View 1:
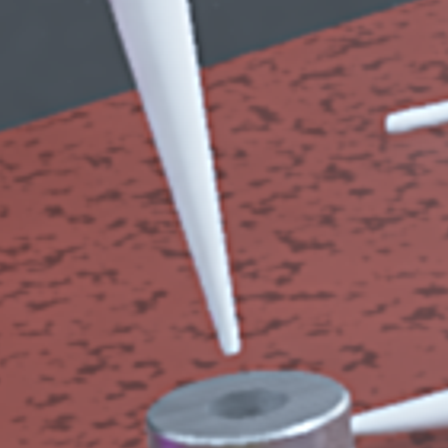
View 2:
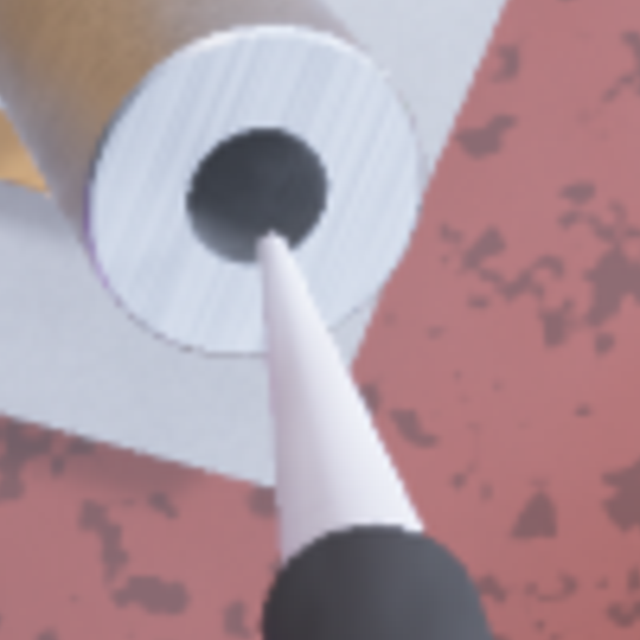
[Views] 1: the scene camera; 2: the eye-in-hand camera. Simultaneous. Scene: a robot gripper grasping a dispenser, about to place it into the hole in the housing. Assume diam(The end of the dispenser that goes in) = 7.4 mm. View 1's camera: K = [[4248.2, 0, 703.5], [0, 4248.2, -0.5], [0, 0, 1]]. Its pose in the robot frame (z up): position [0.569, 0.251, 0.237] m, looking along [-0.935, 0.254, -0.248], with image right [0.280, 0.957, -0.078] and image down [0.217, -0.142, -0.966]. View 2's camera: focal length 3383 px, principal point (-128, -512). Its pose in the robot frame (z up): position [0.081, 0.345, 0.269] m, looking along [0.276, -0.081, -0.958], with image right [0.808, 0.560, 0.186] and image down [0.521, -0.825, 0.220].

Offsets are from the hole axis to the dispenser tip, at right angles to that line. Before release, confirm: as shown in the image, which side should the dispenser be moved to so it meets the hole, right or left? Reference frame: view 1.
Right
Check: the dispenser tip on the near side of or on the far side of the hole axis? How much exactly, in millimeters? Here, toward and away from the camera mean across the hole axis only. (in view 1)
0 mm
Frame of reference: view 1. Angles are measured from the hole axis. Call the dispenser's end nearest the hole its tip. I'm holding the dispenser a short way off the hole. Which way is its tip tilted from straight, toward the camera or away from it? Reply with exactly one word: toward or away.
toward
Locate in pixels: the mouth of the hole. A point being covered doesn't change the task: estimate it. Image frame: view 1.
(246, 403)
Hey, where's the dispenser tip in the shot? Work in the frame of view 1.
(231, 351)
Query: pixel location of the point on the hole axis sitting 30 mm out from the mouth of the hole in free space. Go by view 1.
(214, 112)
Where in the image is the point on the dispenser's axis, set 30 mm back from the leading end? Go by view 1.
(162, 56)
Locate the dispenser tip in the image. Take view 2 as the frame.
(272, 247)
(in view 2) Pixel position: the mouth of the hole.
(257, 196)
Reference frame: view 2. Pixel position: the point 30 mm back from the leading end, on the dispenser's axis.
(345, 526)
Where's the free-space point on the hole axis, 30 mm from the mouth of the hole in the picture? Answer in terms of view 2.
(441, 458)
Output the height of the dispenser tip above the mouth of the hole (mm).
5 mm
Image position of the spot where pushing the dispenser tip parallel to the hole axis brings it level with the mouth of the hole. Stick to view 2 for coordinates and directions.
(243, 204)
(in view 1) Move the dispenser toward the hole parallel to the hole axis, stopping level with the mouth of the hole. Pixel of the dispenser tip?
(237, 404)
